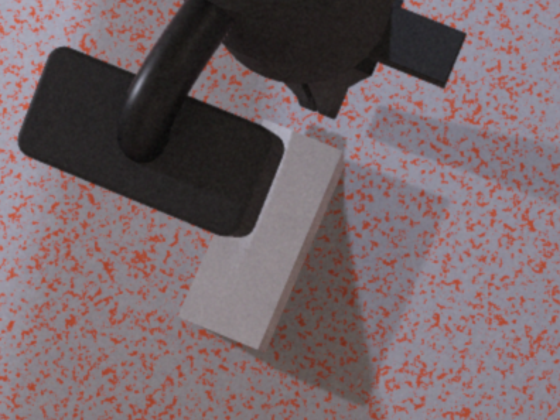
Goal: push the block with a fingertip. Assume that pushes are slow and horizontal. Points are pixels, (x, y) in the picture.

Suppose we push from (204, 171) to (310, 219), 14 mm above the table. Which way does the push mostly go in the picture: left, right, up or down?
right

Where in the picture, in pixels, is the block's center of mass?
(264, 237)

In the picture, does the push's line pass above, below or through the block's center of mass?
Above it

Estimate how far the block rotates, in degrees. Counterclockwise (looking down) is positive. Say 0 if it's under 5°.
-41
